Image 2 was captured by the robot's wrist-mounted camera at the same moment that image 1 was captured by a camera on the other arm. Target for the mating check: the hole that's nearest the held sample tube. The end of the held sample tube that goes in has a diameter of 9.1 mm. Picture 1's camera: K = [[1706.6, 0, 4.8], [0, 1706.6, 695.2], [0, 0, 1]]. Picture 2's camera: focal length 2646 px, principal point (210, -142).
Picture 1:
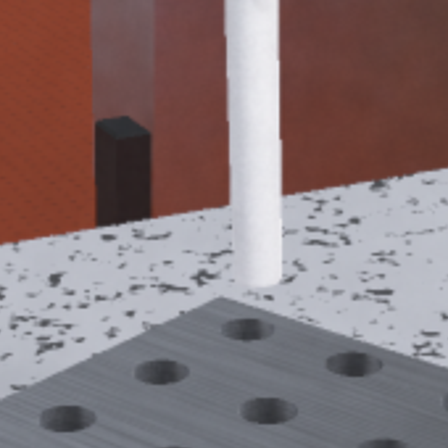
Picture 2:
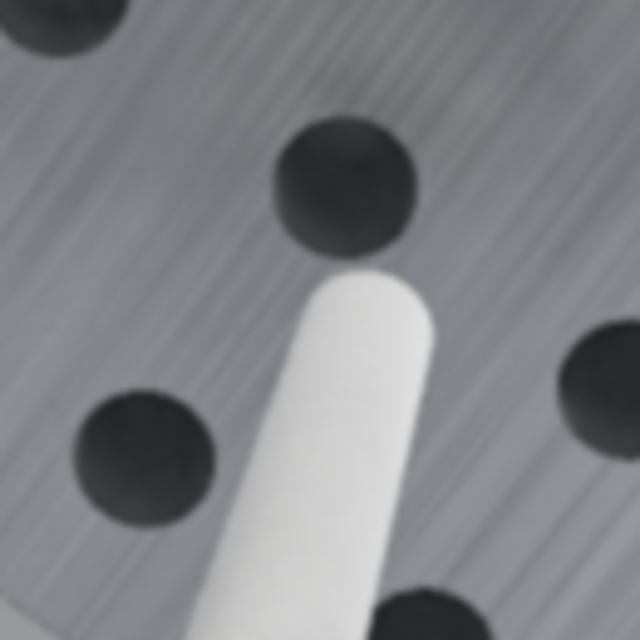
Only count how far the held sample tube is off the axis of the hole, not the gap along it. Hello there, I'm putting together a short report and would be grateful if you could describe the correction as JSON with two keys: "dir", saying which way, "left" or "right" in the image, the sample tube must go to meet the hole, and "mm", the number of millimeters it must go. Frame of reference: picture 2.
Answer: {"dir": "left", "mm": 2}

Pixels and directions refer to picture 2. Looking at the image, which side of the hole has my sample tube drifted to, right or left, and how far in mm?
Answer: Right, 2 mm

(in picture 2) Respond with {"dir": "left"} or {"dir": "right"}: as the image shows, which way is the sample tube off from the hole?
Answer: {"dir": "right"}

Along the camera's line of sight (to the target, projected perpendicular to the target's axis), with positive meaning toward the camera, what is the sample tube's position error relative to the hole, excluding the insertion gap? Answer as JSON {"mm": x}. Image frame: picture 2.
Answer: {"mm": -3}

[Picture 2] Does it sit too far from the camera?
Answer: Yes.

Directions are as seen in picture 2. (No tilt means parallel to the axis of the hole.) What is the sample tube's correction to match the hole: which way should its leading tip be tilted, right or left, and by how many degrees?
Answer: Left, 5 degrees

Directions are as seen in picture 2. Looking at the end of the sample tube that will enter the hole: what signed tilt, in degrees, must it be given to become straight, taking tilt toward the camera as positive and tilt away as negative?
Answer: -4°
